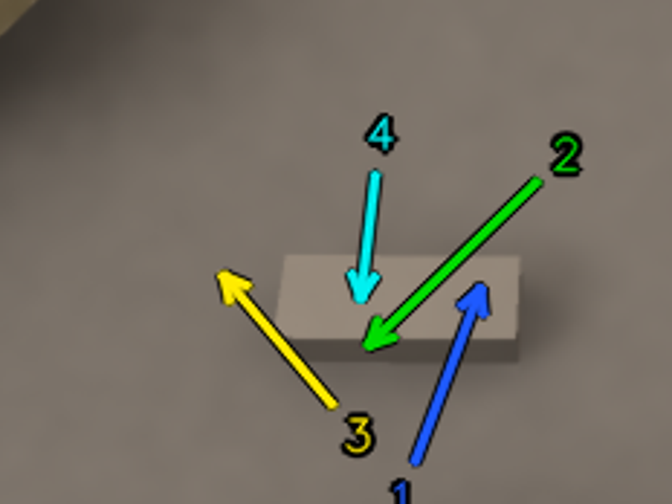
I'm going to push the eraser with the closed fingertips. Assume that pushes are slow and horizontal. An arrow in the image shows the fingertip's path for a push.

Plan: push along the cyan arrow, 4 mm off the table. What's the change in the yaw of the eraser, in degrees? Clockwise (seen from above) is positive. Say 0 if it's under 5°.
-26
